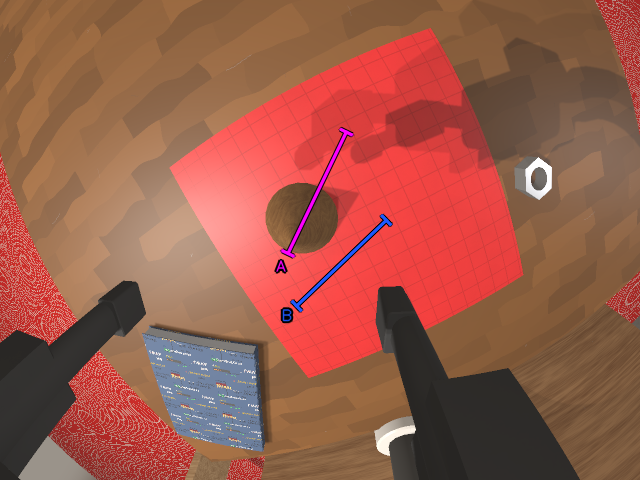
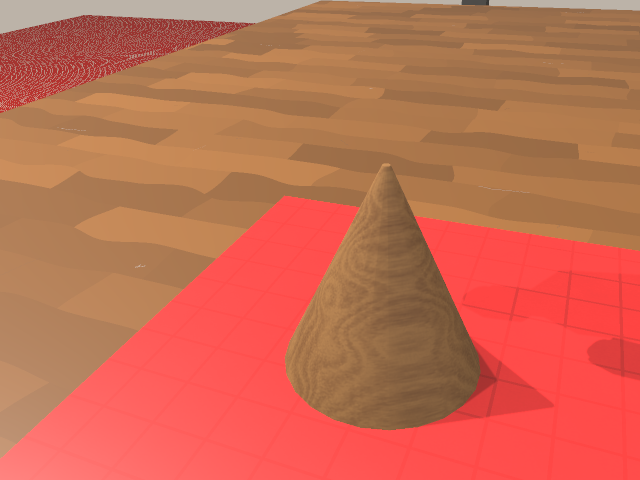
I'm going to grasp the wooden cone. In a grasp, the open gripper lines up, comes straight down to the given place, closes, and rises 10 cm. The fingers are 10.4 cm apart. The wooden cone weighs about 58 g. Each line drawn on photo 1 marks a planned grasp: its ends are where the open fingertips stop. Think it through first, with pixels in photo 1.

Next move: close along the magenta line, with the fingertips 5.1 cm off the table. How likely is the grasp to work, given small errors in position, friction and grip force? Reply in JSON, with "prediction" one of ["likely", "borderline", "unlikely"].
Open fingertips: (287, 253) and (346, 132)
Way in: clear.
The fingers overlap it by 2.3 cm from their tips.
Width at the pads: 2.2 cm
Once gripped, the pads press on it about 25° from head-on.
Weight: about 58 g
Center of mass: (299, 224), 0.1 cm horizontally from the middle of where it's gripped
The pads can hold that.
Answer: {"prediction": "likely"}
